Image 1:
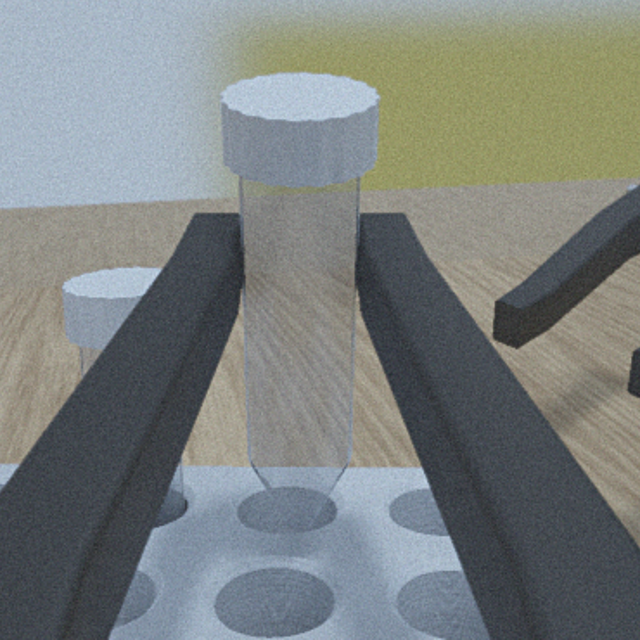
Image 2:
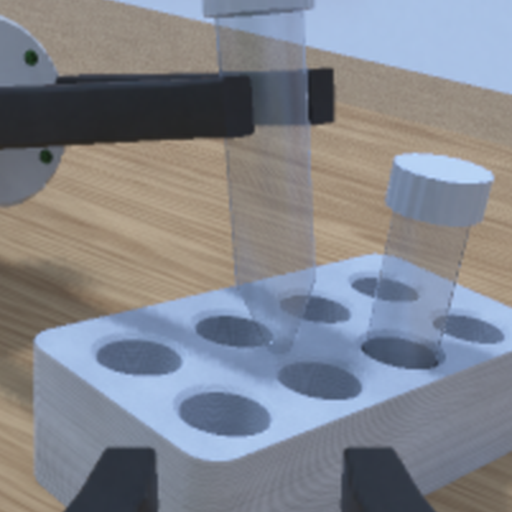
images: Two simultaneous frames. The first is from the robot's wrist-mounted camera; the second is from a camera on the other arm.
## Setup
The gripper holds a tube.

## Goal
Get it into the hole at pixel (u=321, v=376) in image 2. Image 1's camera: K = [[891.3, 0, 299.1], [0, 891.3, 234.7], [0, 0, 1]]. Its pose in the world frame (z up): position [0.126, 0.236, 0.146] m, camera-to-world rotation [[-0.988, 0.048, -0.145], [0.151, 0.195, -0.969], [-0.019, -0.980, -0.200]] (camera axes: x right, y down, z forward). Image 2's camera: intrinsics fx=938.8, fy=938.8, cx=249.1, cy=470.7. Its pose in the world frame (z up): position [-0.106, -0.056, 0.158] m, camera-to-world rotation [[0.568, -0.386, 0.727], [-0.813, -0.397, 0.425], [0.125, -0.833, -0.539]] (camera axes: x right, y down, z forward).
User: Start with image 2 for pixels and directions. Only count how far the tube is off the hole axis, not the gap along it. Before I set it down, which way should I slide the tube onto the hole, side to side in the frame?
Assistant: Right
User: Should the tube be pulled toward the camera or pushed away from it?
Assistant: pulled
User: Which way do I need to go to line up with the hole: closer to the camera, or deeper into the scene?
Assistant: Closer to the camera.
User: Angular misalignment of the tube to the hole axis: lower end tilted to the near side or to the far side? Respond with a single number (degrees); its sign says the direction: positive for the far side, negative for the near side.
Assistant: -8
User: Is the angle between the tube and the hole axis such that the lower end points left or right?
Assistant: Right
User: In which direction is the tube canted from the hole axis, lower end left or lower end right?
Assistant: Right
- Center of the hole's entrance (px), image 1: (287, 503)
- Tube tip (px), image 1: (299, 522)
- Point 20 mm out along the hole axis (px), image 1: (285, 422)
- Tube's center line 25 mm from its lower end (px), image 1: (299, 429)
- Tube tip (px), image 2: (280, 351)
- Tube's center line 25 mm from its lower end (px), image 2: (274, 261)
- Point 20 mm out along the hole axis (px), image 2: (333, 308)
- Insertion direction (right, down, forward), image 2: [-0.12, 0.83, 0.54]
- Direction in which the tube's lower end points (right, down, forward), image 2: [0.07, 0.91, 0.40]
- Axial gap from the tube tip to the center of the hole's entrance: 2.6 mm
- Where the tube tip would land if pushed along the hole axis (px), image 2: (278, 360)
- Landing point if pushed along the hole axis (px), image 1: (299, 533)
